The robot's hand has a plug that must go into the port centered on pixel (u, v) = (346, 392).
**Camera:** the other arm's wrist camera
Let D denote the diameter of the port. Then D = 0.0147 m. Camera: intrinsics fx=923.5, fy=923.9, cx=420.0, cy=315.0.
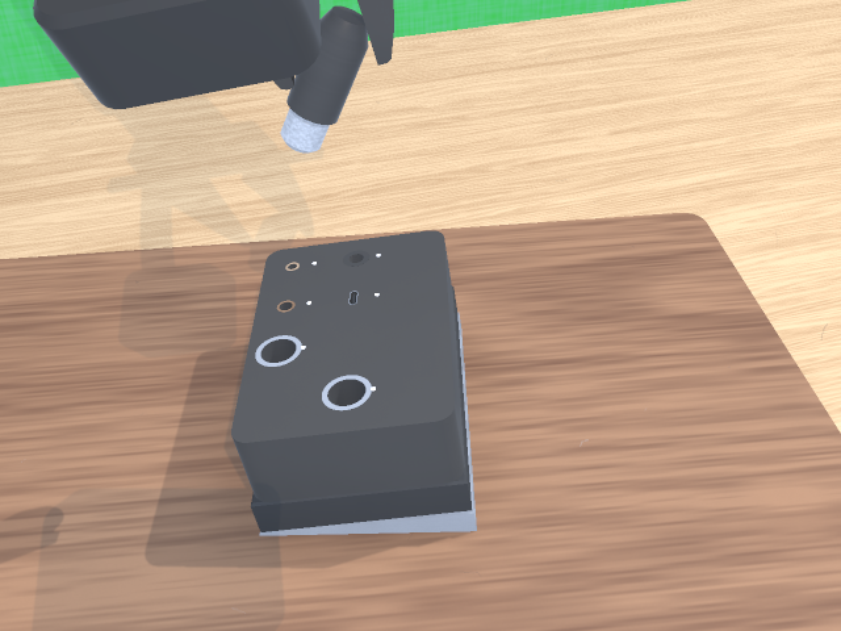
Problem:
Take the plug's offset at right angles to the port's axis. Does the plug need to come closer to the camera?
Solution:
Yes.

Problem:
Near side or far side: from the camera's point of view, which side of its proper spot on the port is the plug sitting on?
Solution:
Far side

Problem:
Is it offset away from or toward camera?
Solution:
Away

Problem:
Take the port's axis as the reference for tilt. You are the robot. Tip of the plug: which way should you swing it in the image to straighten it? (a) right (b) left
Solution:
a

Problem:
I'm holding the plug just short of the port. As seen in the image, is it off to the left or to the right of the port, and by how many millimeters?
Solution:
To the right, 5.5 mm

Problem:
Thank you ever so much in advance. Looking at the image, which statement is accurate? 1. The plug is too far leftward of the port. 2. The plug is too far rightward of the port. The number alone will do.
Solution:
2
